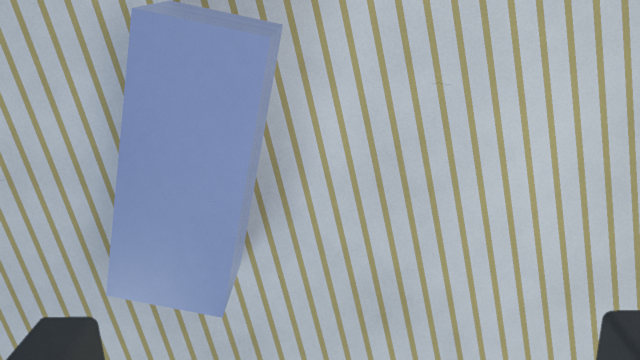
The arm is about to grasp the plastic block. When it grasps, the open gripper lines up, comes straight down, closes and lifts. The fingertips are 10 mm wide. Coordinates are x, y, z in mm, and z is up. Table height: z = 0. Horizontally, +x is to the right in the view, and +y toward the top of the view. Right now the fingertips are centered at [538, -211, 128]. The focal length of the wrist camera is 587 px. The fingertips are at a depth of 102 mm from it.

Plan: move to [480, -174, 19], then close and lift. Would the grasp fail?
No.
